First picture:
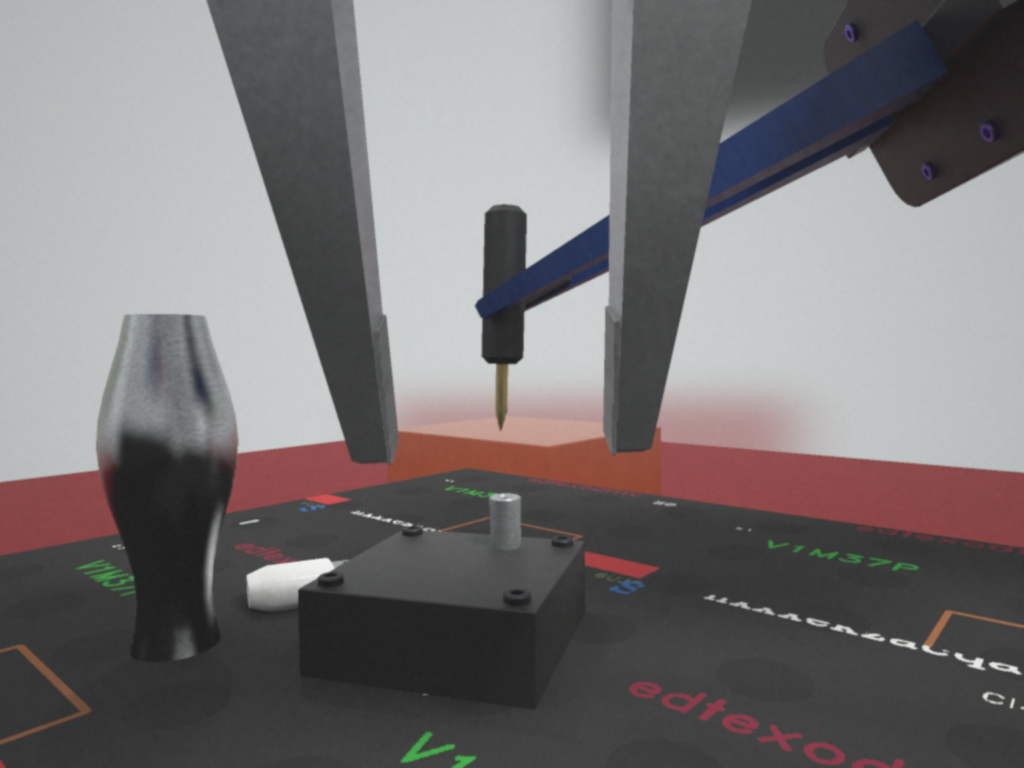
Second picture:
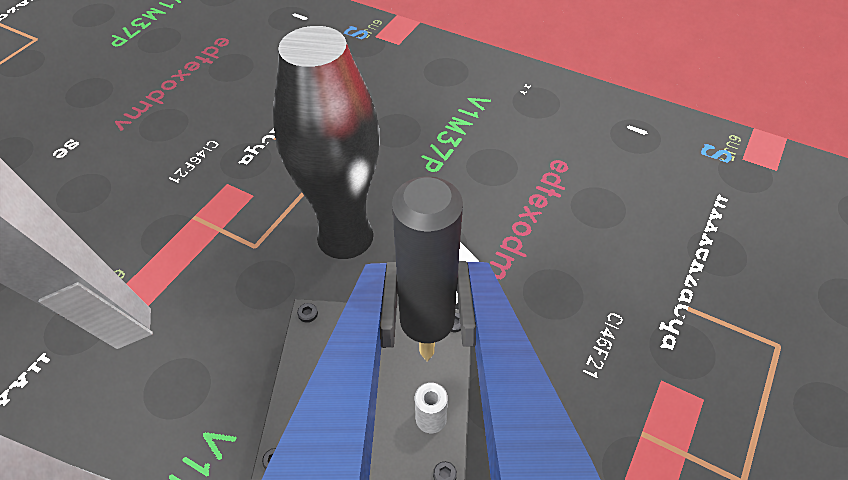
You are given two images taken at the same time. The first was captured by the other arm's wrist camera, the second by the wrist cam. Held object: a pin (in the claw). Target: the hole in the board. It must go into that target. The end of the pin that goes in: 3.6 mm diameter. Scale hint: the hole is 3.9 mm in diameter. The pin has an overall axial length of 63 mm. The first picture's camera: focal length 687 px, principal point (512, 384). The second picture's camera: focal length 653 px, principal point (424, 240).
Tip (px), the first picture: (500, 430)
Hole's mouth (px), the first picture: (505, 496)
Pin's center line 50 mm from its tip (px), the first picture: (504, 253)
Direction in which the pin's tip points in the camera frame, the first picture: [-0.02, 1.00, 0.04]
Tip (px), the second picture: (427, 360)
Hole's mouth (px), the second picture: (431, 397)
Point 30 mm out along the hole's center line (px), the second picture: (430, 341)
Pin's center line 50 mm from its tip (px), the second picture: (427, 240)
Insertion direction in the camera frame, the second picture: [0.01, 0.62, 0.79]
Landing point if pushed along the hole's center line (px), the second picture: (427, 394)
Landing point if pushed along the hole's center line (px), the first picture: (501, 496)

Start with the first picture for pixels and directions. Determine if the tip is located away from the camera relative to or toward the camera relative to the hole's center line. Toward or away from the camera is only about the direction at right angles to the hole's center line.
Toward

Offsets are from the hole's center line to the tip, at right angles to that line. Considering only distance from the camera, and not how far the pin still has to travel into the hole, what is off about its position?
It is too close to the camera

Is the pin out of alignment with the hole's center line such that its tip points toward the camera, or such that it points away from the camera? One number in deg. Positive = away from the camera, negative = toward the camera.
0

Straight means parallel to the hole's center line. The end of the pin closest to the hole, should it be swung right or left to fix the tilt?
It should be swung right.

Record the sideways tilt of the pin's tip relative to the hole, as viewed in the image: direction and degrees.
Left, 2°
